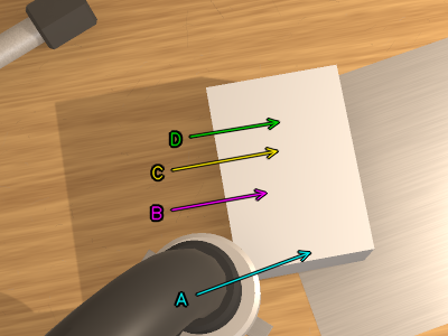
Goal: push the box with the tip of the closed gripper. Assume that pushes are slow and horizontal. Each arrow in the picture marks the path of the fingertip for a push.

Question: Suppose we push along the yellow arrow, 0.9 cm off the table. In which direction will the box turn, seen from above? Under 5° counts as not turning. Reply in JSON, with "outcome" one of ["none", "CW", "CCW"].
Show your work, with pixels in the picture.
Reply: The push goes from [172, 170] to [276, 151].
In the picture, it goes mostly right.
The center of mass is at [287, 177]. Projected to the push's height, it's at [287, 184].
The push's line passes above the center of mass.
Pushing right, above the center of mass, turns it clockwise.
Answer: {"outcome": "CW"}
